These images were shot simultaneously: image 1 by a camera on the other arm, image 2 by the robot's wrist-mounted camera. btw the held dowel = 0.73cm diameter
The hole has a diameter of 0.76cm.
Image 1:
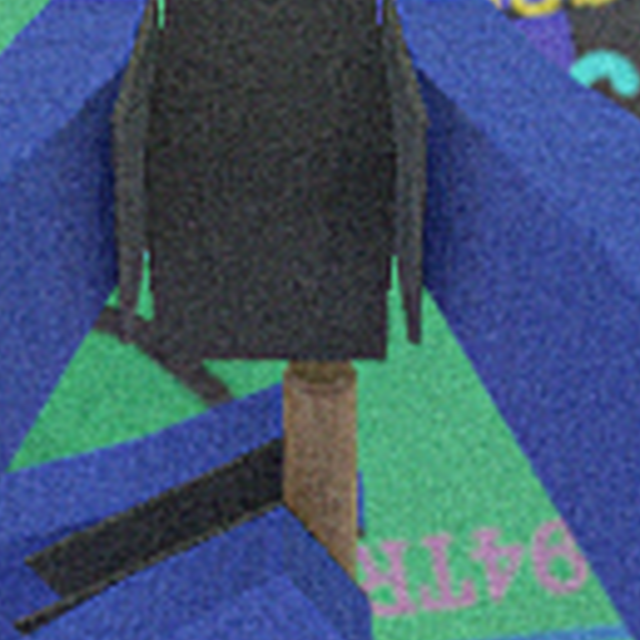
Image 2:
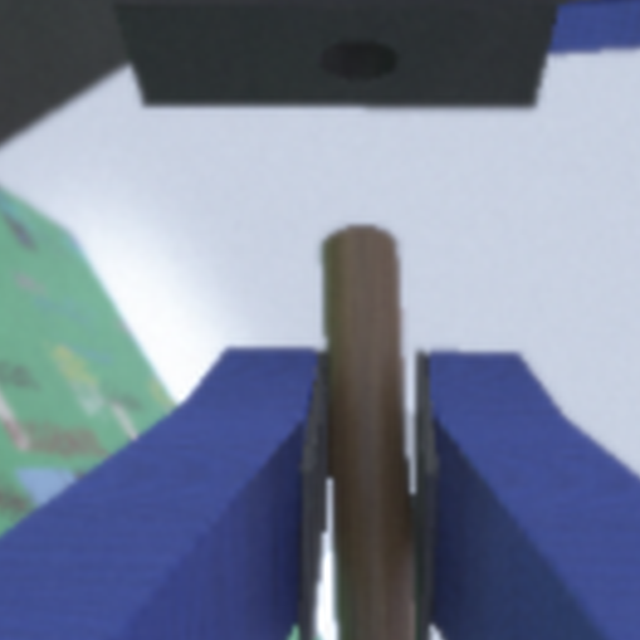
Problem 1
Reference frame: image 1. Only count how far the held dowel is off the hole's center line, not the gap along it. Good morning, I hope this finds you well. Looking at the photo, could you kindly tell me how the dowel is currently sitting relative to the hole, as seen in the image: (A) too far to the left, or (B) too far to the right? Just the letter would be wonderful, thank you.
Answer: B

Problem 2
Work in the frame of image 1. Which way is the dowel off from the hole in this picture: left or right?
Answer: right

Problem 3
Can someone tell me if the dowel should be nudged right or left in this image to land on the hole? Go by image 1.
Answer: It should be nudged left.

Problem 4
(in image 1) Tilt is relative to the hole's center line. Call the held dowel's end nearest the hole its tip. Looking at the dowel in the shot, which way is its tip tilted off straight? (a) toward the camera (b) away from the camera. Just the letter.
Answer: b

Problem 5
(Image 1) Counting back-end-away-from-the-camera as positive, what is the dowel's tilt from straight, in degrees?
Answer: -2.5 degrees
